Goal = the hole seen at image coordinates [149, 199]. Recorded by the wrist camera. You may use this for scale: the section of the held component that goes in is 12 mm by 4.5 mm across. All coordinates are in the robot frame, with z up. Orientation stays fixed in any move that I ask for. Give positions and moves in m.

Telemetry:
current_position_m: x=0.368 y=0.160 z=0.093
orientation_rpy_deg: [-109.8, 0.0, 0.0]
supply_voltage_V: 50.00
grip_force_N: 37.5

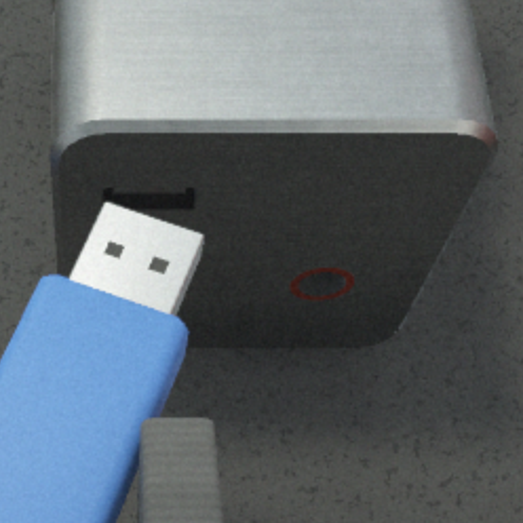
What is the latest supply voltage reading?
50.00 V
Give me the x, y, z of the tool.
x=0.368 y=0.160 z=0.093
